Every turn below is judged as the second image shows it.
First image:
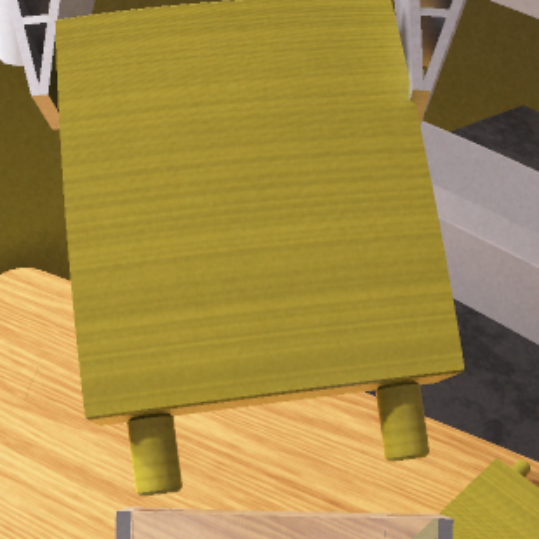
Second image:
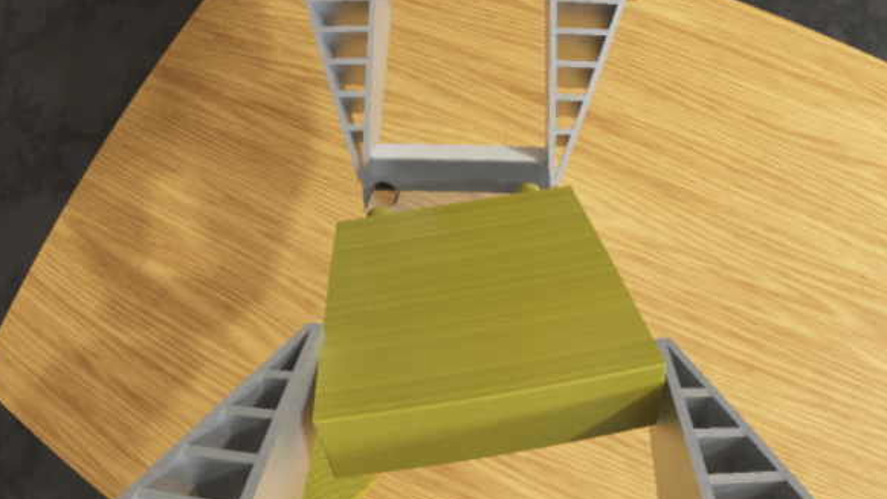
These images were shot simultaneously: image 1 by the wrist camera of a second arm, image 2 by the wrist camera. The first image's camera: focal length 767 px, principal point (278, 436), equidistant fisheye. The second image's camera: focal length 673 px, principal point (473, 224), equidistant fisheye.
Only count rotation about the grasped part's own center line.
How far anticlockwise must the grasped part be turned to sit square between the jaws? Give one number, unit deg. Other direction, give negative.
-8
